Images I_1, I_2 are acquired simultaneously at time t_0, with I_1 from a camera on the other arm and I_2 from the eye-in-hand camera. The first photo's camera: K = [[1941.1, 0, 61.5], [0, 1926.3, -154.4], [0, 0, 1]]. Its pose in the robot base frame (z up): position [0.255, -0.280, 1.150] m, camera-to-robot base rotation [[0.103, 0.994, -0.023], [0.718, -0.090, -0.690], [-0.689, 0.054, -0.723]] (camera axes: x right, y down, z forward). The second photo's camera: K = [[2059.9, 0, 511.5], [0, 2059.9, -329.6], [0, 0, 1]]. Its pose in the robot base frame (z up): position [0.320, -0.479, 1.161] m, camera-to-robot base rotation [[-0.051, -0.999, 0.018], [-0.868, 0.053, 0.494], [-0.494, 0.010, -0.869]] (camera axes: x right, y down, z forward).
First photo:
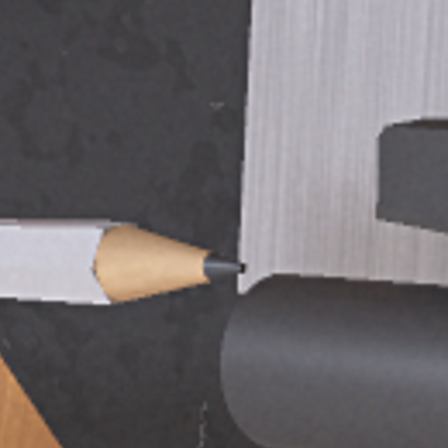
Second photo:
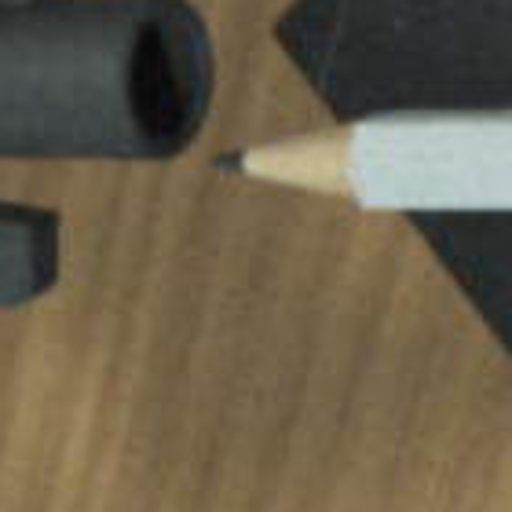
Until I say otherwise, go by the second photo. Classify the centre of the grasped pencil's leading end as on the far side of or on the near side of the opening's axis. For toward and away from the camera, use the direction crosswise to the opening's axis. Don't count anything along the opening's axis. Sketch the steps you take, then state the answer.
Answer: The second photo: leading end at [213, 161], opening at [170, 75]
The first photo: leading end at [243, 268], opening at [277, 359]
Let g be the gap along the axis, d the offset away from the second photo's camera, and s the offset downward in the second photo
s ≈ 6.5 mm
In the second photo it looks 3.5 mm out along the axis: 0.83 g + 0.56 d - 0.01 s = 3.5
In the first photo it looks 3.2 mm out along the axis: 0.73 g - 0.59 d + 0.34 s = 3.2
Solving: g = 3.0 mm, d = 2.0 mm
So: Far side

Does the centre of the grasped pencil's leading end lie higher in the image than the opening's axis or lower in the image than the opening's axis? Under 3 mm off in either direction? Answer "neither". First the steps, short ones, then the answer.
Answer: Leading end at [213, 161], opening at [170, 75]
Gap along the axis ≈ 3.0 mm
Pushed straight in, it lands at [181, 160]
Its miss has a component of 85.0 px toward the bottom of the picture
Scale that way ≈ 13.06 px/mm
Offset = 85.0 / 13.06 = 6.5 mm
So: Lower

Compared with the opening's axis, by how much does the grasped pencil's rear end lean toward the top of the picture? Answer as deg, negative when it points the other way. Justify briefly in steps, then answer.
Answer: Leading end at [213, 161]
20 mm back along its center line: [442, 159]
If it were straight, that would be at [442, 165]
The difference has a component of 6.2 px toward the top of the picture
At about 13.91 px/mm, that's 6.2 / 13.91 = 0.4 mm
Its rear end leans asin(0.4 / 20) = 1° that way, so its leading end points toward the bottom of the picture
So: +1
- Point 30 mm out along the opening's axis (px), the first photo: [27, 329]
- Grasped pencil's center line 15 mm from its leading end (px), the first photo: [115, 262]
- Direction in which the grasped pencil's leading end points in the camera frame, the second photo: [-0.91, 0.10, 0.41]
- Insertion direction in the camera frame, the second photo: [-0.91, 0.08, 0.41]
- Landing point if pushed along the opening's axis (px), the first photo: [271, 270]

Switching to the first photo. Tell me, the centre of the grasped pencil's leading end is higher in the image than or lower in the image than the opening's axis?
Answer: Higher

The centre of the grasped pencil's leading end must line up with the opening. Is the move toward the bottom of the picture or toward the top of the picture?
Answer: Down
